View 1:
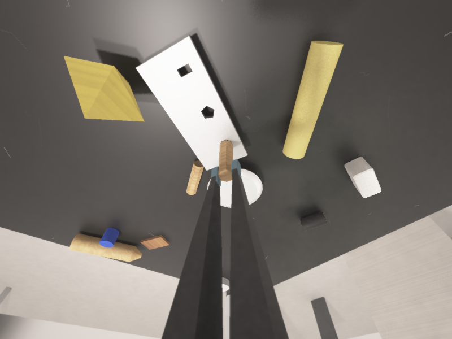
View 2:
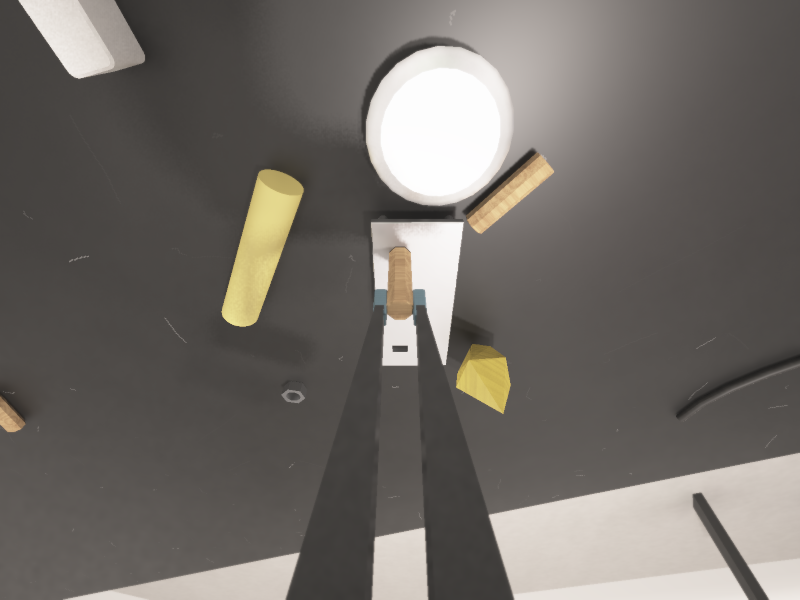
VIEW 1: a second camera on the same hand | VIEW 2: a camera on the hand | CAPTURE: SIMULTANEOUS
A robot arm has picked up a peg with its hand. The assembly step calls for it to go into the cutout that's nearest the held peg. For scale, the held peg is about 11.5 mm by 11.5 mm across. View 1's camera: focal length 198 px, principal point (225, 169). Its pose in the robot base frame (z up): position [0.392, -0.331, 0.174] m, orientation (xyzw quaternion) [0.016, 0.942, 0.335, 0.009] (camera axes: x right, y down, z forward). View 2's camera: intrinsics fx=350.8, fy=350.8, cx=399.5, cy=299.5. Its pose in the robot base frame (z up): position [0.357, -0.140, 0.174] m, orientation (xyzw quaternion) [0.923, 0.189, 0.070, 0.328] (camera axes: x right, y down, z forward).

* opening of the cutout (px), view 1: (226, 145)
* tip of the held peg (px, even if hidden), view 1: (226, 145)
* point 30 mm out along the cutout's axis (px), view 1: (226, 165)
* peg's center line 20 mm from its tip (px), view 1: (226, 158)
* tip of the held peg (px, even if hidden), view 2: (399, 256)
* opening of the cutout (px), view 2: (400, 256)
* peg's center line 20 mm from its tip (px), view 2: (399, 278)
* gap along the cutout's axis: 0.2 mm
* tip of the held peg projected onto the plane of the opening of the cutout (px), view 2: (399, 256)
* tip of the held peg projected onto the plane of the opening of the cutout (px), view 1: (226, 145)
